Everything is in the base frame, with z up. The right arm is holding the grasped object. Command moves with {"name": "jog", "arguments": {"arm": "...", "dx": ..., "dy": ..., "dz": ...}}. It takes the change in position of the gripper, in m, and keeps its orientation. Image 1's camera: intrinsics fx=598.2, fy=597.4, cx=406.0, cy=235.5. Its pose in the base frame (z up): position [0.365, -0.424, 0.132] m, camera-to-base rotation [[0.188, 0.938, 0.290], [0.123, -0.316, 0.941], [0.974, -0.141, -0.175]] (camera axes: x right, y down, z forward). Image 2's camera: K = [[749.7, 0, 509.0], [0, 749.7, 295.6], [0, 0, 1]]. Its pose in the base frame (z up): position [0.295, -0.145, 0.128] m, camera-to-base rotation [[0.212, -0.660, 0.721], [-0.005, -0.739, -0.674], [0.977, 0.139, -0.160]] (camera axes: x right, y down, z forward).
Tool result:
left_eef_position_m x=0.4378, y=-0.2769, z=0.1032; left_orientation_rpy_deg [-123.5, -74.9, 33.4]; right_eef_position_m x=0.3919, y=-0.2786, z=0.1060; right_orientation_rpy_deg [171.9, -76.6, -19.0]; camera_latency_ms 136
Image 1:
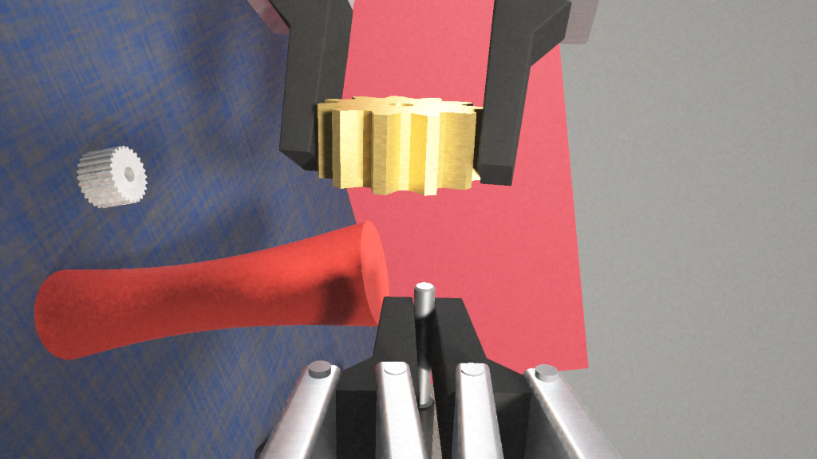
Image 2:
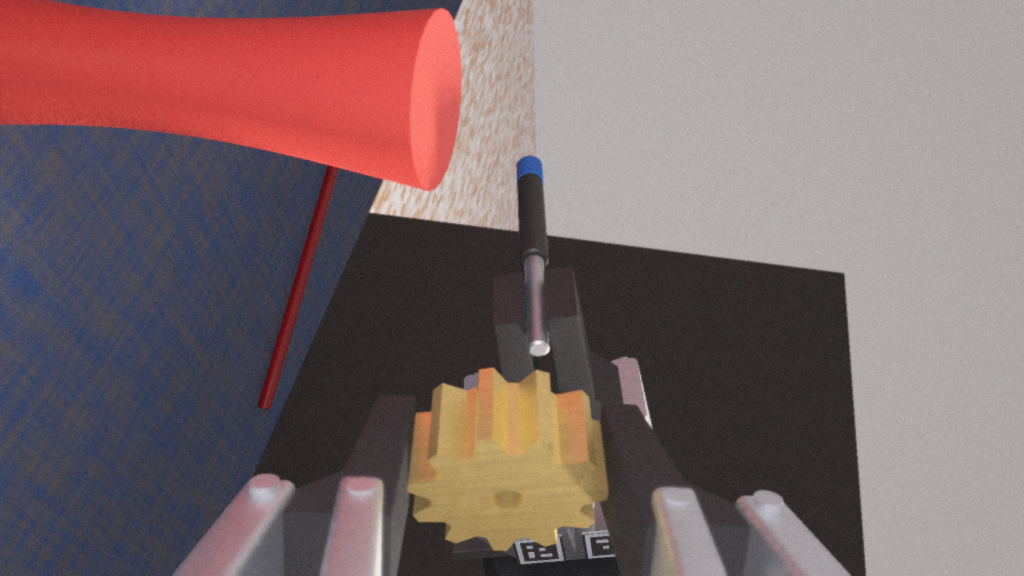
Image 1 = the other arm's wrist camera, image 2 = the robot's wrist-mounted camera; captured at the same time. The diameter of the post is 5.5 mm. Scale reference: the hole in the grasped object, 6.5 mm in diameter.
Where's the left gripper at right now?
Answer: x=0.4378, y=-0.2769, z=0.1032
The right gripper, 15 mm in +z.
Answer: {"name": "jog", "arguments": {"arm": "right", "dx": 0.0000, "dy": 0.0000, "dz": 0.0150}}
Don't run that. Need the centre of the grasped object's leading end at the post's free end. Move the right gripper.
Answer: {"name": "jog", "arguments": {"arm": "right", "dx": 0.0291, "dy": -0.0043, "dz": 0.0017}}
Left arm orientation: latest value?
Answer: [-123.5, -74.9, 33.4]
